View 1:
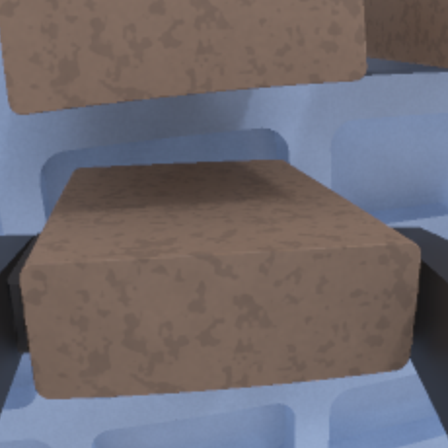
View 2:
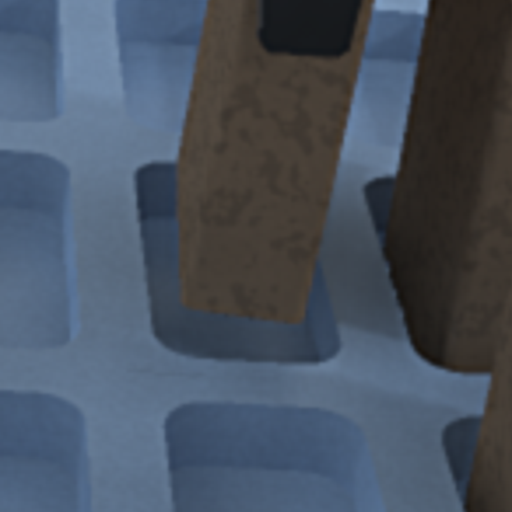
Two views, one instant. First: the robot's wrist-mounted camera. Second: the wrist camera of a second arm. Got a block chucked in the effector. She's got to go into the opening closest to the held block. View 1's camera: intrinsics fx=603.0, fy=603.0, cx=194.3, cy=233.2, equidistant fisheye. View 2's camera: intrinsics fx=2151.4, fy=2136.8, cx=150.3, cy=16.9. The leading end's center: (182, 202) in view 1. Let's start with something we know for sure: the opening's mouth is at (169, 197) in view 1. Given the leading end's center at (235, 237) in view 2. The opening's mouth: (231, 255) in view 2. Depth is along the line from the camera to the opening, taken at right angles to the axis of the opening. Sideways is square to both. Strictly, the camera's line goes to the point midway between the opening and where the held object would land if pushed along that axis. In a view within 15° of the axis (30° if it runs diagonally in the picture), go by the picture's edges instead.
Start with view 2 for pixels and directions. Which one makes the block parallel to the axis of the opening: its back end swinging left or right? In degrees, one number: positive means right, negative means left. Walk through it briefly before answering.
Leading end at (235, 237)
20 mm back along its center line: (265, 92)
If it were straight, that would be at (257, 94)
The difference has a component of 8.1 px right
At about 8.35 px/mm, that's 8.1 / 8.35 = 1.0 mm
Its back end leans asin(1.0 / 20) = 3° that way, so its leading end points left
Answer: -3
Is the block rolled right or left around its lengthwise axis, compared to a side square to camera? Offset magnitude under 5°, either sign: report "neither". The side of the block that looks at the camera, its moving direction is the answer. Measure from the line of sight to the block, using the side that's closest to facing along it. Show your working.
Across its leading end, its midline runs from (177, 228) to (293, 245)
Square to the camera, that would run from (178, 225) to (293, 249)
So it's rolled about 8° right
Answer: Right
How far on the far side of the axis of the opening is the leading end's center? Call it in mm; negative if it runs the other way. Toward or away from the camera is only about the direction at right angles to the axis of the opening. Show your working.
View 2: leading end at (235, 237), opening at (231, 255)
View 1: leading end at (182, 202), opening at (169, 197)
Let g be the gap along the axis, d the offset away from view 2's camera, and s the offset to the right in view 2
s ≈ 0.2 mm
In view 2 it looks 2.2 mm out along the axis: 0.86 g + 0.51 d = 2.2
In view 1 it looks 1.7 mm across the axis (right is positive): -0.89 d + 0.45 s = 1.7
Solving: g = 3.6 mm, d = -1.8 mm
Answer: -1.8
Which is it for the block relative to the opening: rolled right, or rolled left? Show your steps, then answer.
Across its leading end, its midline runs from (177, 228) to (293, 245)
Matched to the opening, that would run from (178, 230) to (292, 243)
So it's rolled about 4° left
Answer: Left
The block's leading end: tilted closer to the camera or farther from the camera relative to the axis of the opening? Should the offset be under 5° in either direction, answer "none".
none
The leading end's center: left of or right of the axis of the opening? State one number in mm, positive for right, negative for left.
0.2
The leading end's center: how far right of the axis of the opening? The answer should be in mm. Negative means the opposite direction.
0.2
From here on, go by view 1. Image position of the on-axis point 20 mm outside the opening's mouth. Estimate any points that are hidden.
(183, 230)
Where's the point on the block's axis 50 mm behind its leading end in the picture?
(224, 307)
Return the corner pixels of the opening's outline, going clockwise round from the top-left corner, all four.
(35, 155), (287, 125), (292, 237), (54, 269)
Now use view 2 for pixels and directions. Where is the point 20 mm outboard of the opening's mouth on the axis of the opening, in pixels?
(252, 114)
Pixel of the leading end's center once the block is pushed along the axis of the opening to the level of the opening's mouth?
(231, 262)
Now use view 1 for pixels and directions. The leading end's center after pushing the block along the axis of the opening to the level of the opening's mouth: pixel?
(179, 196)
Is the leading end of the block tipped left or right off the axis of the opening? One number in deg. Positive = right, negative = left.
1
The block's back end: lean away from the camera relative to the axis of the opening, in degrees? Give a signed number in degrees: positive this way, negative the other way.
-4
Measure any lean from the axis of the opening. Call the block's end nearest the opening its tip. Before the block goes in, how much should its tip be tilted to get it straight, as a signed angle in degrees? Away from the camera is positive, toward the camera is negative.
-4°
